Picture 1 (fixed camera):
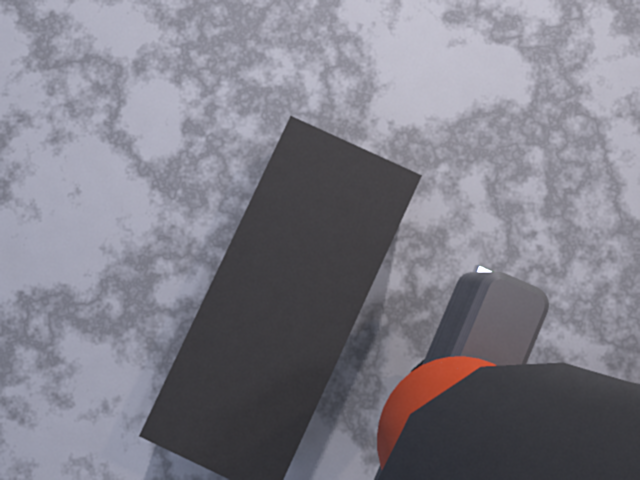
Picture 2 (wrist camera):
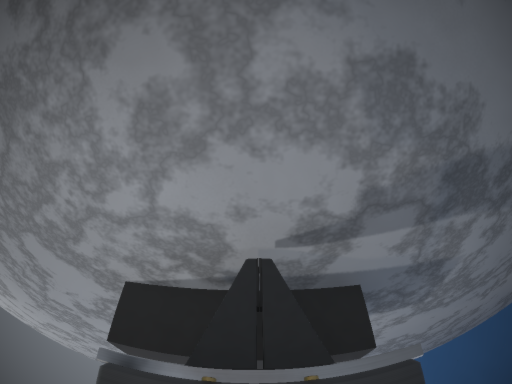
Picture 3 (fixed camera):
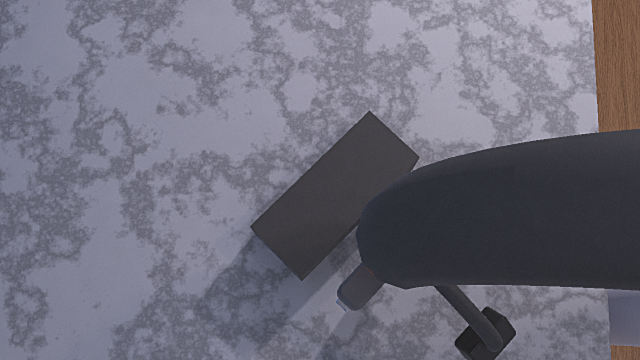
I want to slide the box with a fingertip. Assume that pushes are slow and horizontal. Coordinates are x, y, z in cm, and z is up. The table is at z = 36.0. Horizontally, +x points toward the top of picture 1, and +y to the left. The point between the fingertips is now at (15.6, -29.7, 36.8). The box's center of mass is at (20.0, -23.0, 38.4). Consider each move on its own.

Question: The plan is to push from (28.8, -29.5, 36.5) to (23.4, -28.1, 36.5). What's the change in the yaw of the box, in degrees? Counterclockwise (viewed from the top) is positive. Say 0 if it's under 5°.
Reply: -14

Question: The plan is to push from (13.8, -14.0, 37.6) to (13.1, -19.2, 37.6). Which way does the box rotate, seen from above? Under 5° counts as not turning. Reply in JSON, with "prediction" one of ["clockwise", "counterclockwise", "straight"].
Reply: {"prediction": "counterclockwise"}

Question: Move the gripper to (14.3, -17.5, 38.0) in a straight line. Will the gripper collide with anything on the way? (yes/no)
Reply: yes

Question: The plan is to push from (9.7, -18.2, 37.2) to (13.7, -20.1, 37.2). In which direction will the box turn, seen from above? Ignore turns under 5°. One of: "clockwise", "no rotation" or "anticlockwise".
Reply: no rotation

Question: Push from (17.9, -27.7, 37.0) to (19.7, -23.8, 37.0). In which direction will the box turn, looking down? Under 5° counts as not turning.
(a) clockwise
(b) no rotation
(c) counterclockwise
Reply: b

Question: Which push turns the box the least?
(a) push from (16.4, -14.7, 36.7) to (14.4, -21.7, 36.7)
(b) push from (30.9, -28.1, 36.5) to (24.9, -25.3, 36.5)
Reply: (b)

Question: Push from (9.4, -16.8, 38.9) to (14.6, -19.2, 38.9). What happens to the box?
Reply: It slides along with almost no turn.

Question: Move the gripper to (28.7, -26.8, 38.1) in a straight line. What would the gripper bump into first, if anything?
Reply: The box
